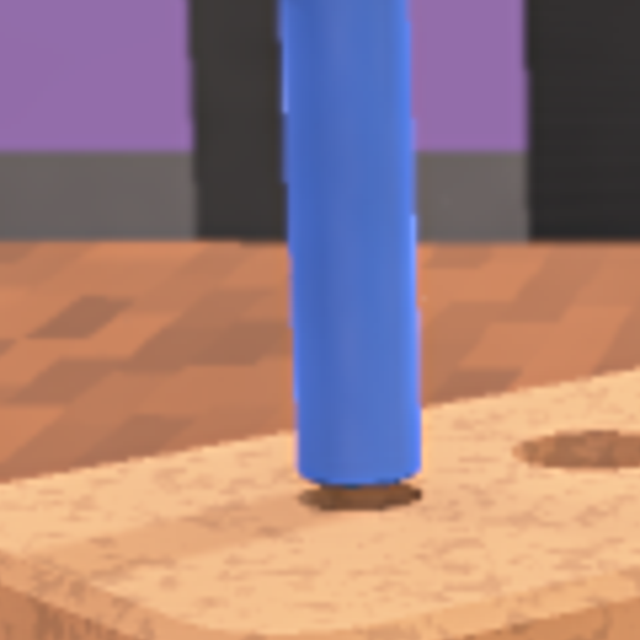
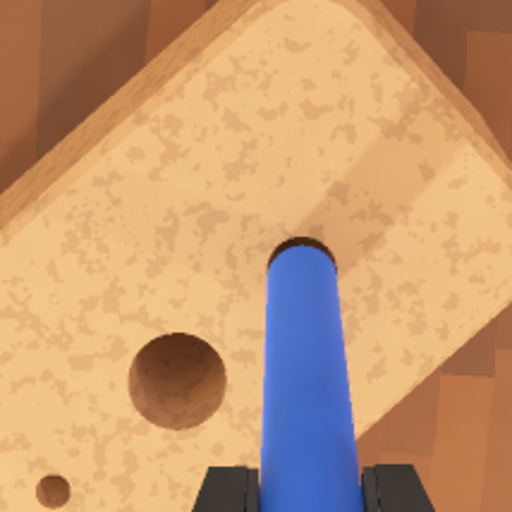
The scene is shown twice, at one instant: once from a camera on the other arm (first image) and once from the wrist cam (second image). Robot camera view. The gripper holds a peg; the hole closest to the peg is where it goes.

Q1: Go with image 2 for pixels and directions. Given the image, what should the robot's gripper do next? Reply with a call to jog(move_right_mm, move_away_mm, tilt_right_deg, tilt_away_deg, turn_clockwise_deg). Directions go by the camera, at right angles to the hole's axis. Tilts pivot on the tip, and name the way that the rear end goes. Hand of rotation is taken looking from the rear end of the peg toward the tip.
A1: jog(0.0, -0.1, 0, 0, 0)
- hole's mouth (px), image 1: (360, 496)
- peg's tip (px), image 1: (359, 474)
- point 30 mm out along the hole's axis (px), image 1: (349, 152)
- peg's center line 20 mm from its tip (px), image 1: (352, 246)
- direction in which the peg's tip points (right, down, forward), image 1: [0.03, 0.96, 0.27]
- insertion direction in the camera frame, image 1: [0.03, 0.97, 0.26]
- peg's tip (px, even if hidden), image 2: (301, 278)
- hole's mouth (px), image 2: (301, 271)
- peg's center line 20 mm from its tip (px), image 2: (305, 356)
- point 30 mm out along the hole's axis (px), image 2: (306, 396)
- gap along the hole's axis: 1.9 mm
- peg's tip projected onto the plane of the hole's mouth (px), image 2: (301, 272)
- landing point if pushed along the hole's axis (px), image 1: (360, 495)
